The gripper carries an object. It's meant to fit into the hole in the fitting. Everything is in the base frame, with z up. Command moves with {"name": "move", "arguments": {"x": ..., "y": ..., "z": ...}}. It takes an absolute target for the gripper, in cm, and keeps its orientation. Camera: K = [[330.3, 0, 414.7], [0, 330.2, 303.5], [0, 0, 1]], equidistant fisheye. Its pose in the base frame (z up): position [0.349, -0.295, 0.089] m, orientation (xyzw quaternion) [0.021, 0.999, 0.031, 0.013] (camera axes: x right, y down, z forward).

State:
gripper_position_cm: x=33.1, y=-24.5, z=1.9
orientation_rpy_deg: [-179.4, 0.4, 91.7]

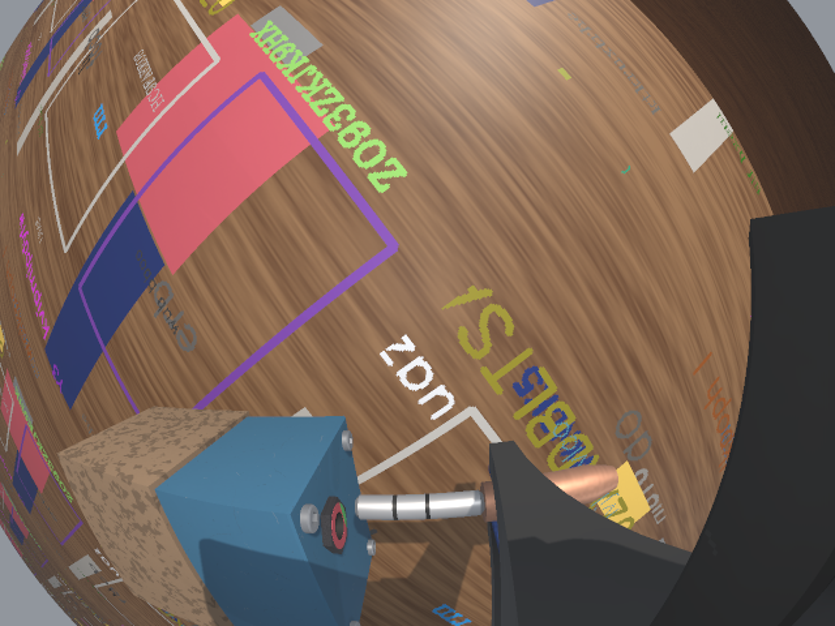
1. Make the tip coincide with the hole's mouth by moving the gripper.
{"name": "move", "arguments": {"x": 33.4, "y": -24.4, "z": 2.6}}
